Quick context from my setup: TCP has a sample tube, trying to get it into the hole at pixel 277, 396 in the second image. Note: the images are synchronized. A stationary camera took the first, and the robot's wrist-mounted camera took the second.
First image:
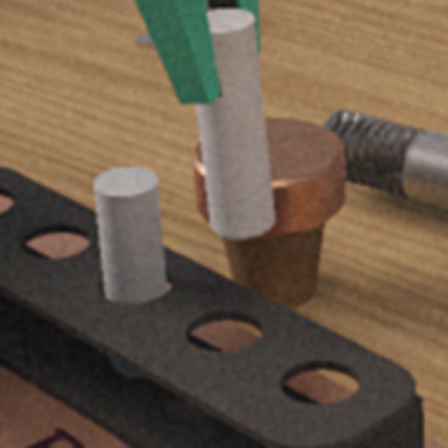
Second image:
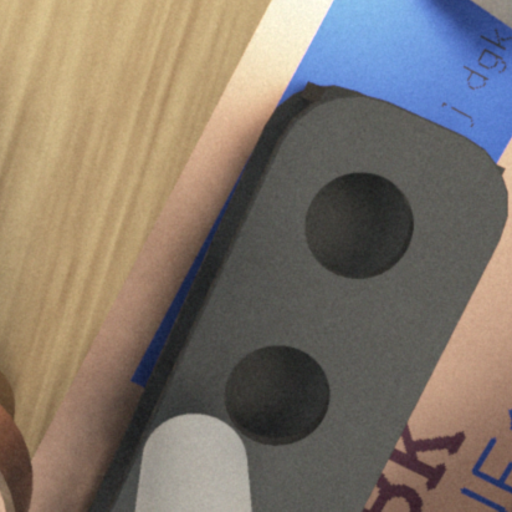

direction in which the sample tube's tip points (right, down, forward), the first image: [0.09, 0.89, 0.44]
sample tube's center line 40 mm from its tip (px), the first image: (225, 63)
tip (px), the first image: (243, 226)
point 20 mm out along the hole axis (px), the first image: (218, 254)
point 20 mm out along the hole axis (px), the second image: (292, 458)
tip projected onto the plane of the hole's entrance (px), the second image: (193, 395)

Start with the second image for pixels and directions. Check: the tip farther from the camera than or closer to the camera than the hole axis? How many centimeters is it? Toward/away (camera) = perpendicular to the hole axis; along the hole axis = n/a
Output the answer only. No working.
closer, 0.19 cm

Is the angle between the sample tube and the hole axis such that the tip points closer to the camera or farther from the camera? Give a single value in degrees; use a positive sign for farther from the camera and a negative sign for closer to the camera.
-3

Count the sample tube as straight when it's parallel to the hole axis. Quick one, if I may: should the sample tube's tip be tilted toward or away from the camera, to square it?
Away
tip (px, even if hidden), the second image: (194, 458)
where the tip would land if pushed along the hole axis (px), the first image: (248, 301)
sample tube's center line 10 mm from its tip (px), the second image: (193, 502)

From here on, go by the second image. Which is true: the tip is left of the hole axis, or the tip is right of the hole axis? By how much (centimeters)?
left, 1.36 cm

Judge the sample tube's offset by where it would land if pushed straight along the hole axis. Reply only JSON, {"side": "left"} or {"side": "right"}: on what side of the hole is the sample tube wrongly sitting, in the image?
{"side": "left"}
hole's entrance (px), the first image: (223, 331)
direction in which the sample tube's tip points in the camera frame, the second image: [0.02, -0.20, 0.98]
